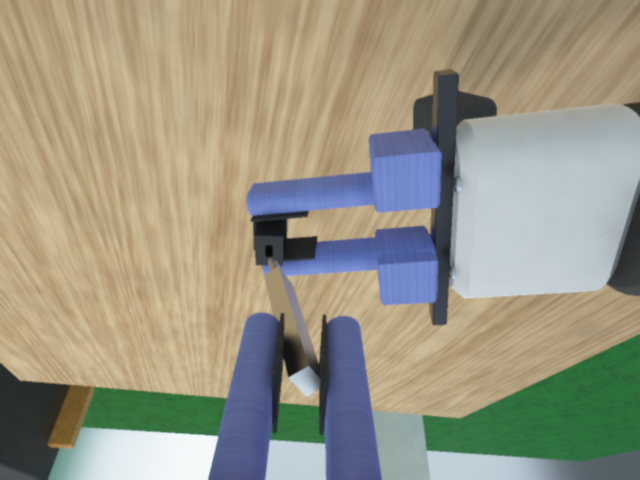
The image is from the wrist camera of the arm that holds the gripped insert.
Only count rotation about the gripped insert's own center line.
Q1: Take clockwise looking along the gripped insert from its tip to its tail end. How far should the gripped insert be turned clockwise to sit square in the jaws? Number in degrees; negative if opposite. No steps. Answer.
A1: -31
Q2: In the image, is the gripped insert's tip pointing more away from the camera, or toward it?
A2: Away
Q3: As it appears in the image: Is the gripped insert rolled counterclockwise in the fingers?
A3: Yes
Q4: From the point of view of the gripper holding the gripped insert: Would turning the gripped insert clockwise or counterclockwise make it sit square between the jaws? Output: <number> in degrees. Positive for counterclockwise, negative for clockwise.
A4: -31
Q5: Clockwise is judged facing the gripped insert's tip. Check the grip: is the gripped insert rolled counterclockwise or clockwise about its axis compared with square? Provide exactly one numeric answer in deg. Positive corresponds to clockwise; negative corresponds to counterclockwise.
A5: +31
